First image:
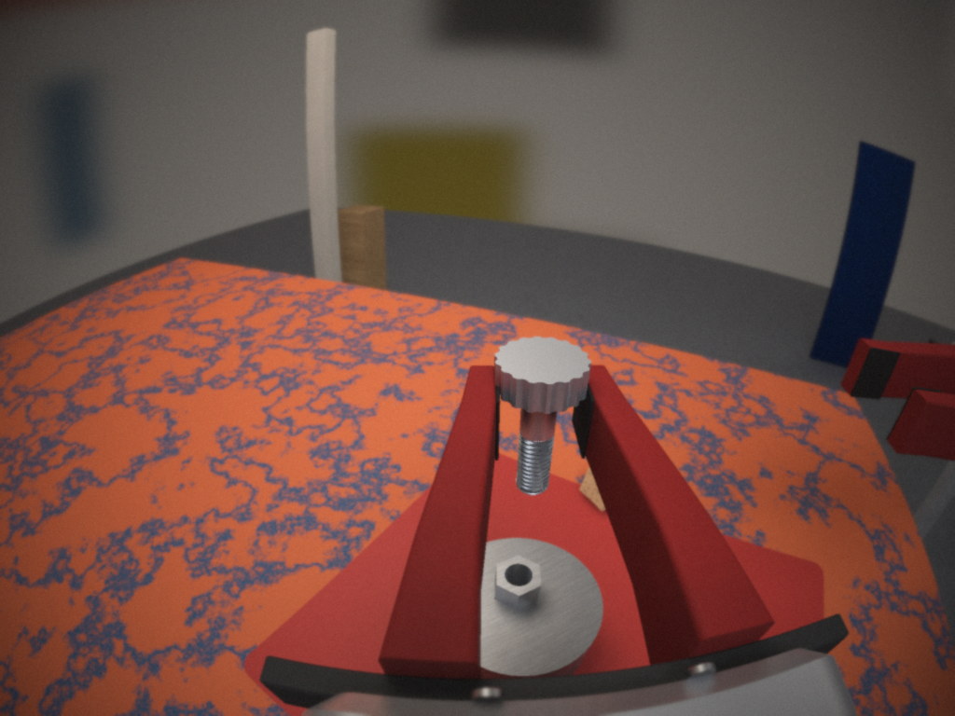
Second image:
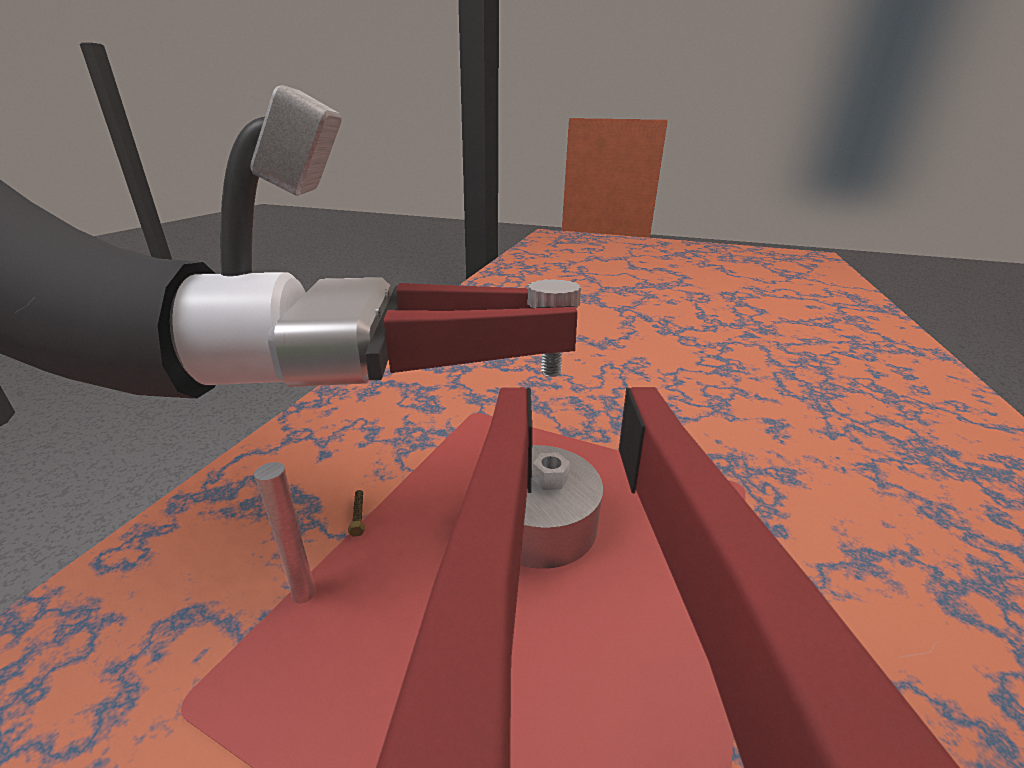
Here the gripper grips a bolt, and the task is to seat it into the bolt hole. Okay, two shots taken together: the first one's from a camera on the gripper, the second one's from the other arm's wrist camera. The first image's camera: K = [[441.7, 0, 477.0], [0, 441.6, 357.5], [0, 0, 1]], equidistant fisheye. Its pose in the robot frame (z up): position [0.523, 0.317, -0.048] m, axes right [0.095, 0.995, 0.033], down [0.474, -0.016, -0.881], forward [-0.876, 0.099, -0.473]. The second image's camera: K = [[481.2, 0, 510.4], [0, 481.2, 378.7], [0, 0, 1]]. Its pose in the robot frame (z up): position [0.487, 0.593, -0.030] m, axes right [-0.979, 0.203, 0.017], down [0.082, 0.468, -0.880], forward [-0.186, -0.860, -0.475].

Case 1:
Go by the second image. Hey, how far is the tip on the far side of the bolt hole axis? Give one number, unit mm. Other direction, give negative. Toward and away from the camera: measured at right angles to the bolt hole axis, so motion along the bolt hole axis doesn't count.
0.7
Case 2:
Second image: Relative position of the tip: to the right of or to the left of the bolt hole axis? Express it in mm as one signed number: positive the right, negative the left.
-4.1
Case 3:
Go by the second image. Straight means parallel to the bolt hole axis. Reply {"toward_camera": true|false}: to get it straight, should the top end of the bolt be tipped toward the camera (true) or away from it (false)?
{"toward_camera": true}
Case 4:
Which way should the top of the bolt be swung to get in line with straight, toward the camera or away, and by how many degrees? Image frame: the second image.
Toward the camera, 2°
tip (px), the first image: (532,484)
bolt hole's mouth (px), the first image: (518,574)
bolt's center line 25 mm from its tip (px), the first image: (537,430)
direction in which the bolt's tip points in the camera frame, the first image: [0.01, 0.87, 0.48]
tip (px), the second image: (550,373)
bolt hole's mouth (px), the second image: (551,462)
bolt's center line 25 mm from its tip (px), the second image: (552,333)
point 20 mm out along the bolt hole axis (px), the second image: (553,437)
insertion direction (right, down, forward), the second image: [-0.02, 0.88, 0.48]
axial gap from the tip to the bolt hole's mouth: 65.1 mm
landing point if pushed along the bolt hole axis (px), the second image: (545,461)
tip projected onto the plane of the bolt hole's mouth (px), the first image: (515,581)
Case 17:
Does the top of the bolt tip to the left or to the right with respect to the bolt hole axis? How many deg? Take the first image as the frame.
left, 2 degrees
